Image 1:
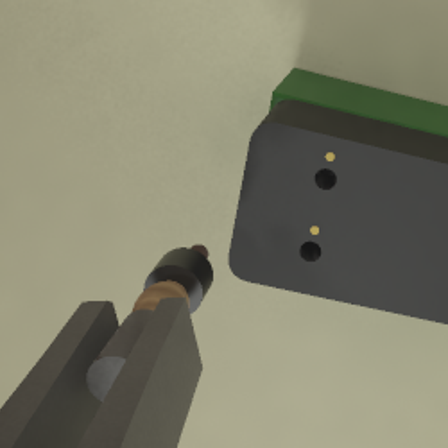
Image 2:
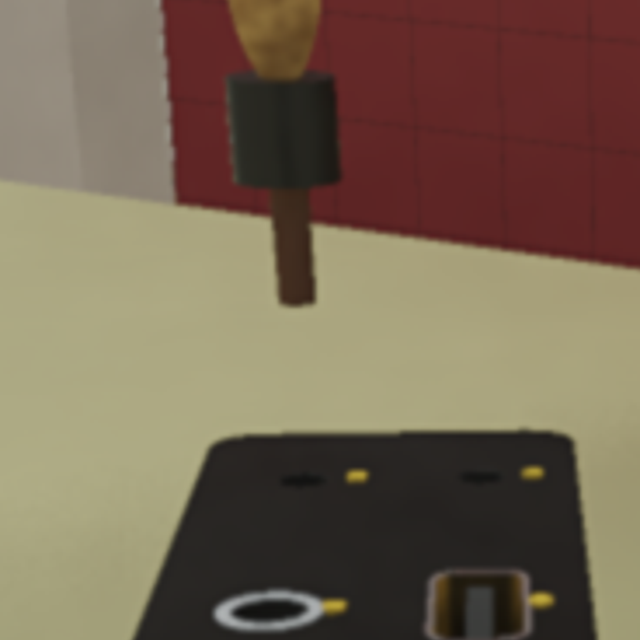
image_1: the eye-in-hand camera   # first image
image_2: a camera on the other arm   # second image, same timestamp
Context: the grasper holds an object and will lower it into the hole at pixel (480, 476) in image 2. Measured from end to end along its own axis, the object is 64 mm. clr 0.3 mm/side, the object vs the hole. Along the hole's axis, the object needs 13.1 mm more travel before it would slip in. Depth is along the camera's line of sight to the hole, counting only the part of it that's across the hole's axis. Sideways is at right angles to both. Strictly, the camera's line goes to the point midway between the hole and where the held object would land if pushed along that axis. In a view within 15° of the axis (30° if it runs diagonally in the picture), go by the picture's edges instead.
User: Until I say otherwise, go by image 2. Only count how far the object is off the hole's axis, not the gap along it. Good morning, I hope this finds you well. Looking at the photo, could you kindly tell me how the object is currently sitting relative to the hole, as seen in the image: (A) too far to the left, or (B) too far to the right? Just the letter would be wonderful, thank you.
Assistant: A
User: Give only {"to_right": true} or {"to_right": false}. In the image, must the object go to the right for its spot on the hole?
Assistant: {"to_right": true}
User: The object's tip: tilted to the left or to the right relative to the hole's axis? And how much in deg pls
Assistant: right, 1 degree
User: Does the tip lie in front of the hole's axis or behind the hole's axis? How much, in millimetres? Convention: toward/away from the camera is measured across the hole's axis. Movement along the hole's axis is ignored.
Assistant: behind, 23 mm
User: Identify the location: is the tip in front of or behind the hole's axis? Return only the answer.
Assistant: behind
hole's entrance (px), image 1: (325, 179)
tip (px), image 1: (198, 253)
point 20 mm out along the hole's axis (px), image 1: (316, 201)
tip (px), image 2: (297, 303)
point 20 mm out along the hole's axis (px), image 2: (474, 283)
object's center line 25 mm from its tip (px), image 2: (279, 66)
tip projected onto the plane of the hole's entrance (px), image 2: (304, 421)
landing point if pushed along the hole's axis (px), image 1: (210, 235)
